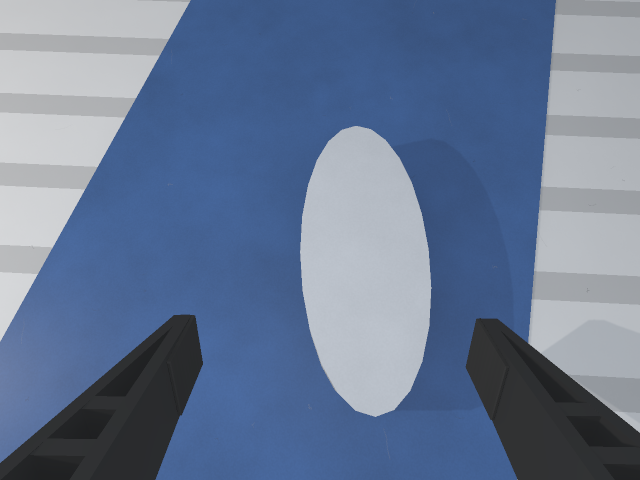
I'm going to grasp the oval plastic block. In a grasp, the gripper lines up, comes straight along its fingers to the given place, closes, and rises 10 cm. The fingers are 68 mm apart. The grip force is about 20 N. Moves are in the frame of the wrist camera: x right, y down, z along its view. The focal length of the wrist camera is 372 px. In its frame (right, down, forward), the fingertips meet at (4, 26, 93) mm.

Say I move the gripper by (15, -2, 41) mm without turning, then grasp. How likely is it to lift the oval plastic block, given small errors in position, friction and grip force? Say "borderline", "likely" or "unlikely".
unlikely

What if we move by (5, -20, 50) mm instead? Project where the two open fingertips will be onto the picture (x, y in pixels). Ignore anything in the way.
(254, 252) and (430, 254)

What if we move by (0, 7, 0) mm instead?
(199, 365) and (470, 369)
